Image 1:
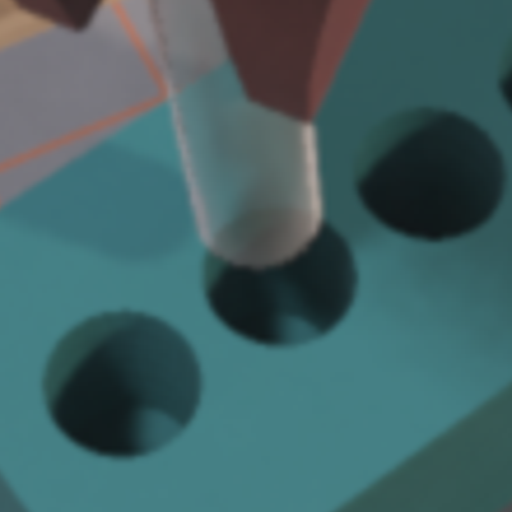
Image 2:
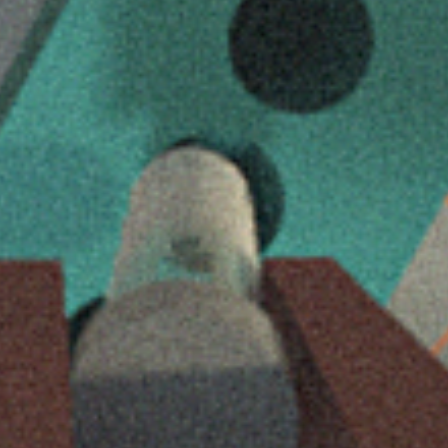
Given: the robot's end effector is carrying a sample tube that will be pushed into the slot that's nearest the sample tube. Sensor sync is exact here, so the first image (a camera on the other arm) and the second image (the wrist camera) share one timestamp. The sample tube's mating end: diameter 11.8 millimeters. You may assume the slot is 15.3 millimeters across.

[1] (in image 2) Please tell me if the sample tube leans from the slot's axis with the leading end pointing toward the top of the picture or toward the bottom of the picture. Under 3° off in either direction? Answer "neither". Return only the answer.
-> neither

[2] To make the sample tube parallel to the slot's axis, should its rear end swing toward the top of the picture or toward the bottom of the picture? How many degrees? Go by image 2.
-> up, 1°

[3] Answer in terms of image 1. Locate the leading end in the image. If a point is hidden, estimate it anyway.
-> [258, 216]

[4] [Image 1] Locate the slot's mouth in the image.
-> [279, 275]

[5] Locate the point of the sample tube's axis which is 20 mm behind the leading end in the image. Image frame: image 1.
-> [240, 100]

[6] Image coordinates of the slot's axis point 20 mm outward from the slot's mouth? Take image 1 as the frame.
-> [288, 176]

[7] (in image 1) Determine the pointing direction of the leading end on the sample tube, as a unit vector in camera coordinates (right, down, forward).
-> [0.15, 0.47, 0.87]

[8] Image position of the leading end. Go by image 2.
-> [189, 205]

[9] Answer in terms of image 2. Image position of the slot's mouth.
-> [212, 203]

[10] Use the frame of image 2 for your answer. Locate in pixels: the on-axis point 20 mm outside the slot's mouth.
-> [239, 252]

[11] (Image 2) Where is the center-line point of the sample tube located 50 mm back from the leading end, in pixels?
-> [180, 386]

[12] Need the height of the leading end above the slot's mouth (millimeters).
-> 7.3 mm

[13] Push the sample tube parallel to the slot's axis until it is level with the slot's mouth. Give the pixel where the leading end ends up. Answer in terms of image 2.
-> [182, 190]

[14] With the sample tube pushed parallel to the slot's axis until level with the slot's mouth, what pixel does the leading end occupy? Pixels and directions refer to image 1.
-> [256, 251]
